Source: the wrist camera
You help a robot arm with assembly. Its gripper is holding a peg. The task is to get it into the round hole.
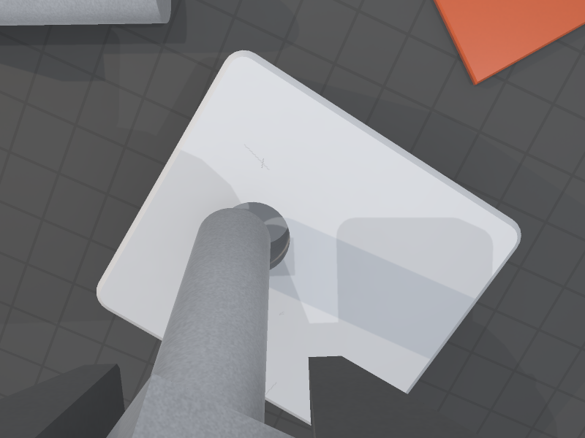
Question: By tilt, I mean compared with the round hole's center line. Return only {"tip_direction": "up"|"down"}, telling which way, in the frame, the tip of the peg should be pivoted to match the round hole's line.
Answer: {"tip_direction": "down"}
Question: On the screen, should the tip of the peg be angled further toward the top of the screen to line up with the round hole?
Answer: No
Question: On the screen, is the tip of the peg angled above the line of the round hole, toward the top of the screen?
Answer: Yes
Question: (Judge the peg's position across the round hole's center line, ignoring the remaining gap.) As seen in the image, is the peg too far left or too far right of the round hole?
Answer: Too far left
